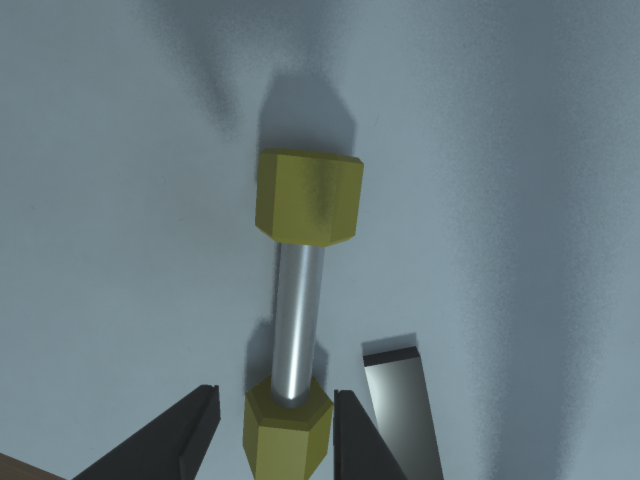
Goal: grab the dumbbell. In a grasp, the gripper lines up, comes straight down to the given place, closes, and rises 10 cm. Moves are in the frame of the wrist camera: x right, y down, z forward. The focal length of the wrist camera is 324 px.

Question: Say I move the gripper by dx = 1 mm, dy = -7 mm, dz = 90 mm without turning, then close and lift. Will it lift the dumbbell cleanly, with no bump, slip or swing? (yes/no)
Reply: yes

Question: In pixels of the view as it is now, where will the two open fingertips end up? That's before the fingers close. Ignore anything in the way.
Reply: (268, 315) and (329, 317)

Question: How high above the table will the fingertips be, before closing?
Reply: 16 mm
